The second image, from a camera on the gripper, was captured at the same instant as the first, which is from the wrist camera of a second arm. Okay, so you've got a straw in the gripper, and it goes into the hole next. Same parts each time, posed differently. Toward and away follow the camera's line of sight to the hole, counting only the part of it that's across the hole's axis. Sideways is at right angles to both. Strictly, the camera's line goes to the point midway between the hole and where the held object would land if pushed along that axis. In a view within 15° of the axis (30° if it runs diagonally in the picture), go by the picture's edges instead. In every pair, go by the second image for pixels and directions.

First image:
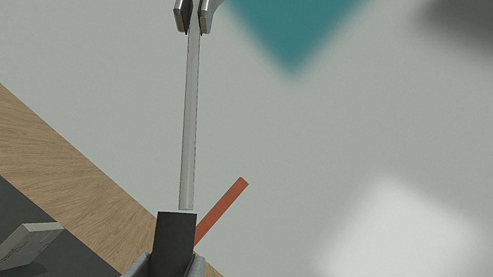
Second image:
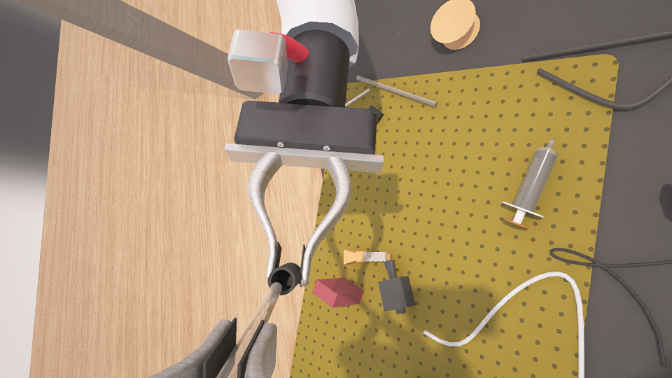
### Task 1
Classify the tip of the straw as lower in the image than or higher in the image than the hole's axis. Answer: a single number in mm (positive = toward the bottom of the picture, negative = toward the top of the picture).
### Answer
3.9
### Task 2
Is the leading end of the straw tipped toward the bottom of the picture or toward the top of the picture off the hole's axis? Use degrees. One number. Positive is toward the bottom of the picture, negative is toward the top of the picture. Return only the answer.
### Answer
-3.7
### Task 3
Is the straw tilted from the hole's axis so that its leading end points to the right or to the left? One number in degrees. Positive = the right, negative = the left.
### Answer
-4.5
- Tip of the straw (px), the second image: (276, 288)
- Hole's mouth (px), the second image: (281, 280)
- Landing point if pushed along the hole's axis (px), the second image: (276, 287)
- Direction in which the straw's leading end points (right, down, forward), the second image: [-0.06, 0.06, 1.00]
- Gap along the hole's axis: 1.5 mm

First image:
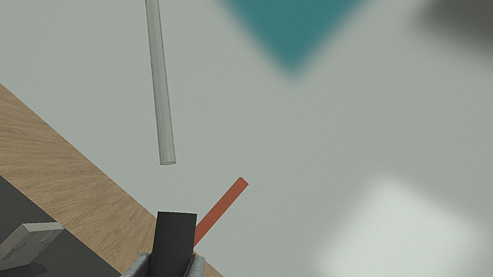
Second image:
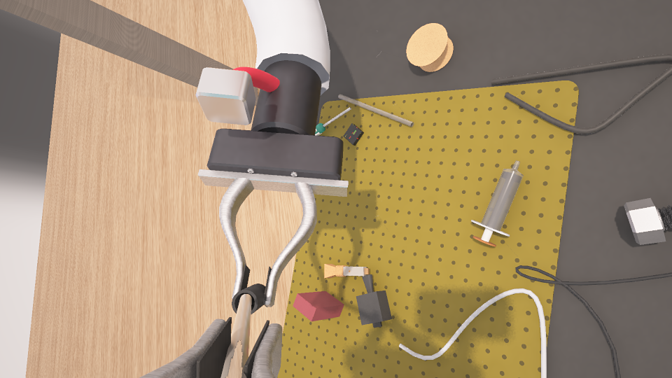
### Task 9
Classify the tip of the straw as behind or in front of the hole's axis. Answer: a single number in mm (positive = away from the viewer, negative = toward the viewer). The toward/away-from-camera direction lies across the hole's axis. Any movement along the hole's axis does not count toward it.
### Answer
-7.7
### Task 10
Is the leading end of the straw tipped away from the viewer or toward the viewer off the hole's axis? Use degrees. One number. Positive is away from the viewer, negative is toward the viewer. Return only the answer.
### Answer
11.2
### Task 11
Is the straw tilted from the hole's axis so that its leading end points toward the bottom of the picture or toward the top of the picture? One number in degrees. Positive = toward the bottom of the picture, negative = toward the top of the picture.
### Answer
-7.5
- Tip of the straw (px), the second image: (245, 299)
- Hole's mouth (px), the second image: (244, 303)
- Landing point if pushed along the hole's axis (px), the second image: (254, 294)
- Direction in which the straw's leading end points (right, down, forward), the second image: [-0.21, 0.13, 0.97]
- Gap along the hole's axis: 20.2 mm

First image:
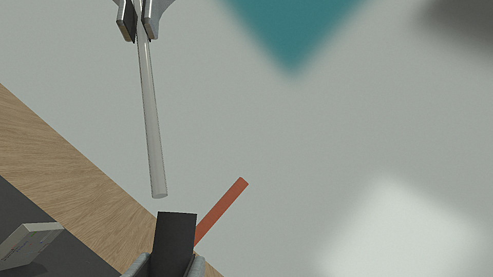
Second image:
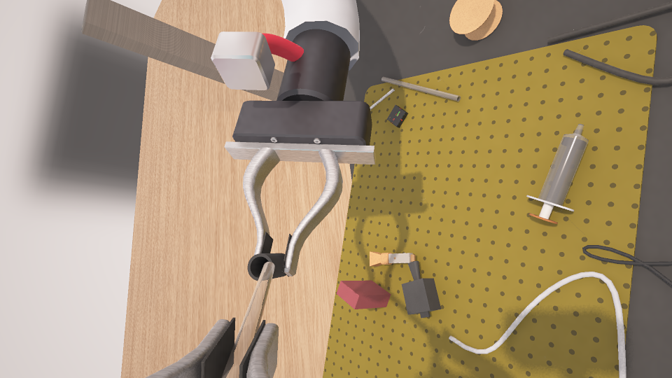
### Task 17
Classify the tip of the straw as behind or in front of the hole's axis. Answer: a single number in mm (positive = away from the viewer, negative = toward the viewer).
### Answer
-8.4
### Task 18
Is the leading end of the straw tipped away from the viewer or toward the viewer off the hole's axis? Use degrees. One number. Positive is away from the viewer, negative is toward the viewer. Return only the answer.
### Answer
15.5
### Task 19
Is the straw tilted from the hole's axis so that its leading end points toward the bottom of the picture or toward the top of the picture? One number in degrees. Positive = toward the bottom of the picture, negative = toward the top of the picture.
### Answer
-14.6
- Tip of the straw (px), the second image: (269, 267)
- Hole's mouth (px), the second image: (260, 267)
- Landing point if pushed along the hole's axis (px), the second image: (273, 266)
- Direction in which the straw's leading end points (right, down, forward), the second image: [-0.09, -0.06, 0.99]
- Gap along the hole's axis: 6.4 mm

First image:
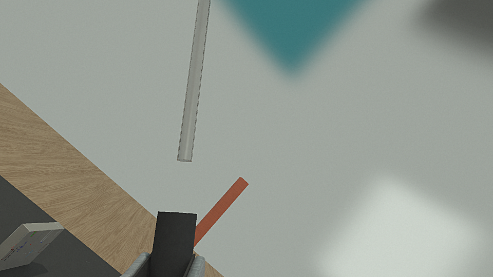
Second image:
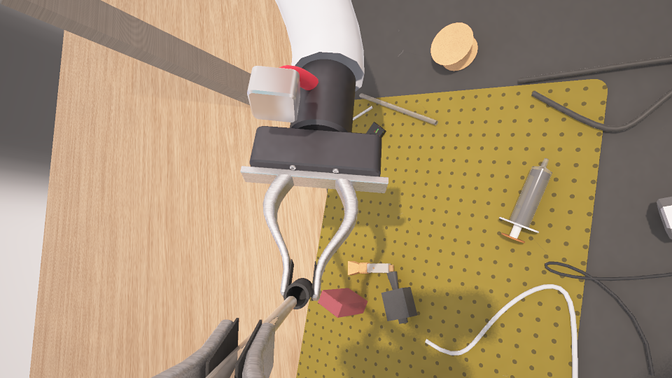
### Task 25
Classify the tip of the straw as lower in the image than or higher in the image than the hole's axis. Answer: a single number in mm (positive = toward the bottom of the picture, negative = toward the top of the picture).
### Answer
0.0
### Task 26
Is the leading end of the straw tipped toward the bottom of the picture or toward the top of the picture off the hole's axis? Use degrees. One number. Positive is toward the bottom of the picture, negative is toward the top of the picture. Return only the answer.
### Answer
0.0
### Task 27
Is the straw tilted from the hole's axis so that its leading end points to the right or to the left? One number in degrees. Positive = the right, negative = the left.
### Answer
0.0
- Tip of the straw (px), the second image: (291, 301)
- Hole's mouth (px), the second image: (296, 296)
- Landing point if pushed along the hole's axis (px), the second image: (296, 296)
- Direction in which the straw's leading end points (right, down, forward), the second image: [0.02, 0.14, 0.99]
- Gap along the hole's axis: 22.9 mm
